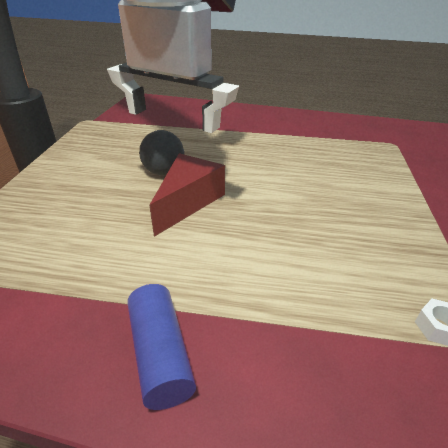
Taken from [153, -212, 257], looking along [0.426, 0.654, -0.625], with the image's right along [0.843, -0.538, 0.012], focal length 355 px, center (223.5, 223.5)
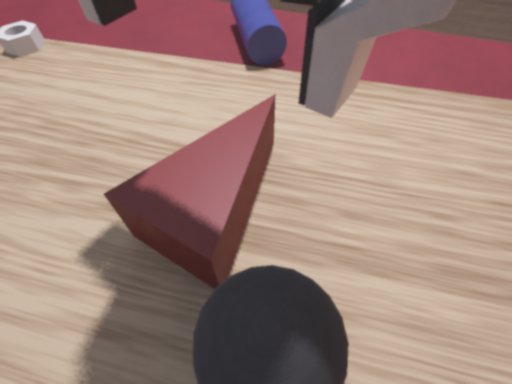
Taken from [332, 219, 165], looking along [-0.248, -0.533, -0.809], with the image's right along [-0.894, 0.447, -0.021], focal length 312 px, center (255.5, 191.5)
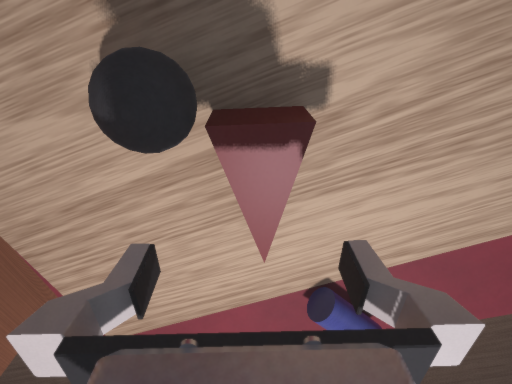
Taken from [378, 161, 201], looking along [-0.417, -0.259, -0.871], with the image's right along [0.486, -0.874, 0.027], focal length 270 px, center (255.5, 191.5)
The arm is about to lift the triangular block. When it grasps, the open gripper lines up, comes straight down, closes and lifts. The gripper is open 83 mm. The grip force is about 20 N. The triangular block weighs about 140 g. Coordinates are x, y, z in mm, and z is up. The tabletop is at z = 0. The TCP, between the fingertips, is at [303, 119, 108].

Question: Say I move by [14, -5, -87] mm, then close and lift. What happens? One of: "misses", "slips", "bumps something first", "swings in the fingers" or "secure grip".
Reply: secure grip
